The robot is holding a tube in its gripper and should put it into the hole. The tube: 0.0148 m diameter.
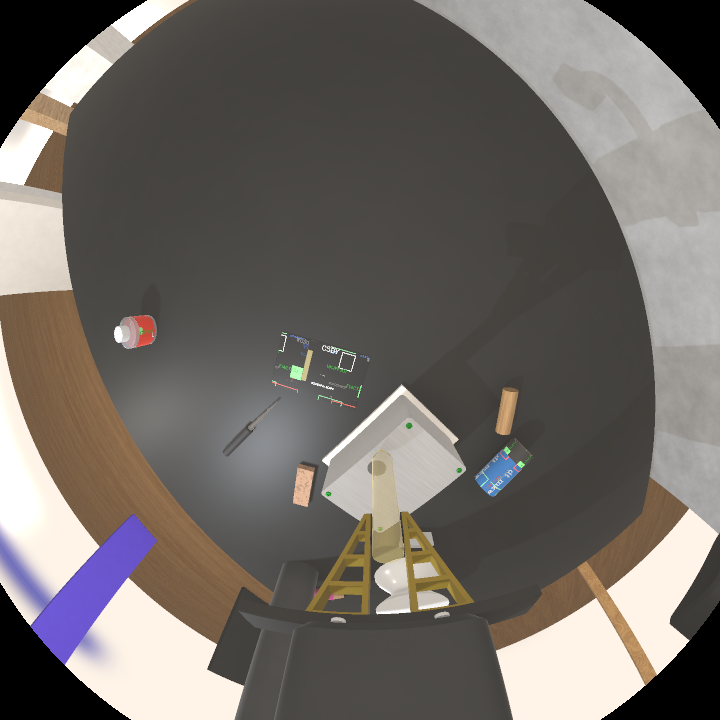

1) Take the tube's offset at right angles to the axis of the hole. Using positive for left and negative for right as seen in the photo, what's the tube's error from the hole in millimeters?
-4 mm
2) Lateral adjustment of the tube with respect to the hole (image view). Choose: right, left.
Left
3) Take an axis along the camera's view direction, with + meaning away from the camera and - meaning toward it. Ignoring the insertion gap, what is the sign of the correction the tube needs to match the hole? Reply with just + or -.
+
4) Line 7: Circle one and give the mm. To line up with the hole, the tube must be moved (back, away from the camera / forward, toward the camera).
Back, away from the camera, 16 mm
